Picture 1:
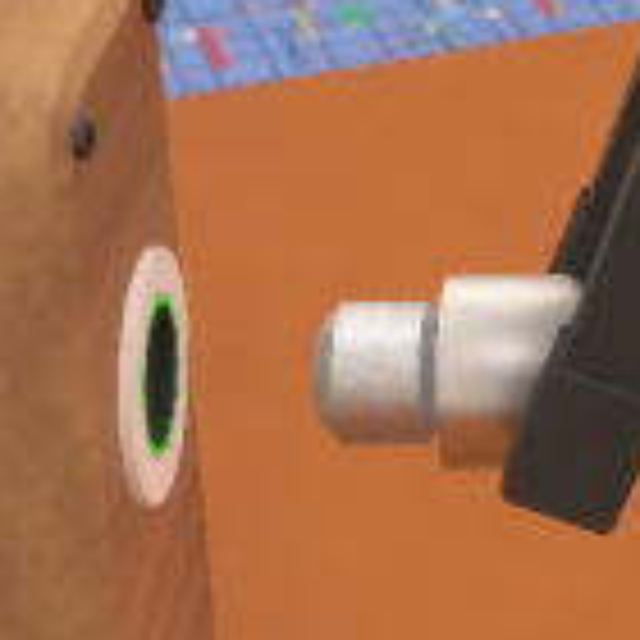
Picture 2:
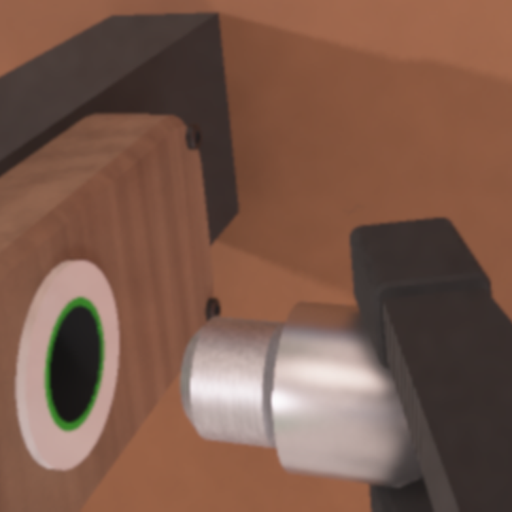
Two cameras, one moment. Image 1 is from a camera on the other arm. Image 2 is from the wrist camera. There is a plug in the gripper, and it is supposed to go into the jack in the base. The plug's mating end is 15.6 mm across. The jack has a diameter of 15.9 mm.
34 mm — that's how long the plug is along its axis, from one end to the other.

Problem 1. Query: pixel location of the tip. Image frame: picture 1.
(322, 373)

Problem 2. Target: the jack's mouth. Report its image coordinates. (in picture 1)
(161, 375)

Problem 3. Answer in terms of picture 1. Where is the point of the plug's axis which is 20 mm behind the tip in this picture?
(502, 372)

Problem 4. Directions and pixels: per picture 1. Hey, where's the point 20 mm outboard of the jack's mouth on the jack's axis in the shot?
(342, 373)

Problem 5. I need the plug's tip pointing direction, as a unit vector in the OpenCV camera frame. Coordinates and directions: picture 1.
[-1.00, 0.01, -0.02]

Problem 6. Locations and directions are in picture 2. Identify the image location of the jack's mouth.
(76, 363)

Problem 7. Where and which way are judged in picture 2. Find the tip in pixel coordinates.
(195, 375)

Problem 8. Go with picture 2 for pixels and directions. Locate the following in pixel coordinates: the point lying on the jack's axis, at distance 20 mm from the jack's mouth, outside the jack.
(211, 377)

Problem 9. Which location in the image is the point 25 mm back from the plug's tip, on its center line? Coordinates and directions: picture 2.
(384, 394)

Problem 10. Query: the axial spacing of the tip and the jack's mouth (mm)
18 mm

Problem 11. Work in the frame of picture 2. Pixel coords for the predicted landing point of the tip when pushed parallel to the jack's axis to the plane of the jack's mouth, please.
(76, 363)

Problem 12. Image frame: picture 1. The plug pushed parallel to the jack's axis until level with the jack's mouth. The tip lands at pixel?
(161, 375)
